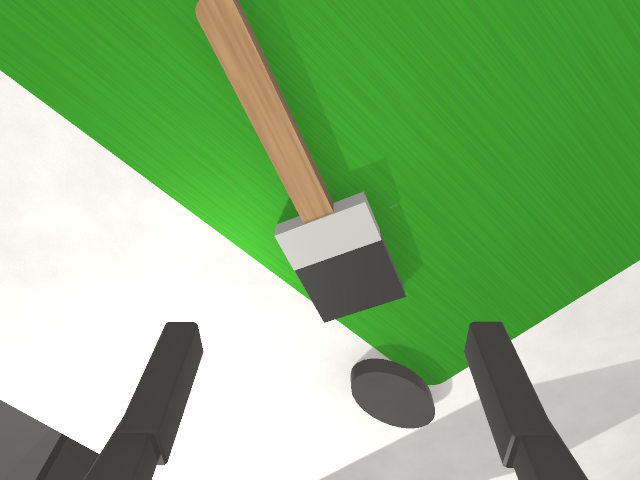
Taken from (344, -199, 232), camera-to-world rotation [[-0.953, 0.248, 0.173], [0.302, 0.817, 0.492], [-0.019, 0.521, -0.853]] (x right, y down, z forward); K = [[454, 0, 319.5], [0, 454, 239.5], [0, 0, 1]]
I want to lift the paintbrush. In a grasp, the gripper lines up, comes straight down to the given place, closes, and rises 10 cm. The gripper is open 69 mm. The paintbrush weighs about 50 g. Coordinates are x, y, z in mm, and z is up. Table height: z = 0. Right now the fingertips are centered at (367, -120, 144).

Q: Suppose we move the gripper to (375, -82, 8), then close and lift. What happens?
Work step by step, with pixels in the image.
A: Open fingertips: (276, 215) and (399, 215)
Their height above the table: 8 mm
Way in: clear.
The fingers overlap it by 5 mm from their tips.
Width at the pads: 43 mm
Once gripped, the pads press on it about 20° from head-on.
Weight: about 50 g
Center of mass: (318, 212), 6 mm horizontally from the middle of where it's gripped
The pads can hold that.
Answer: It's held firmly, and lifts cleanly.

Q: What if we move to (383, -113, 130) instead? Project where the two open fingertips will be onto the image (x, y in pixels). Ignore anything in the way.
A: (175, 329) and (405, 329)

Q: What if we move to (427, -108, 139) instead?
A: (45, 393) and (268, 394)

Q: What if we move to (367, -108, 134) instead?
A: (226, 340) and (462, 340)

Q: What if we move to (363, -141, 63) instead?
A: (237, 147) and (415, 145)

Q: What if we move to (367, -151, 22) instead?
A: (236, 100) and (387, 98)

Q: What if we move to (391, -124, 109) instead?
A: (157, 269) and (365, 268)

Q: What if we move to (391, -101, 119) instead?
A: (180, 338) and (383, 338)
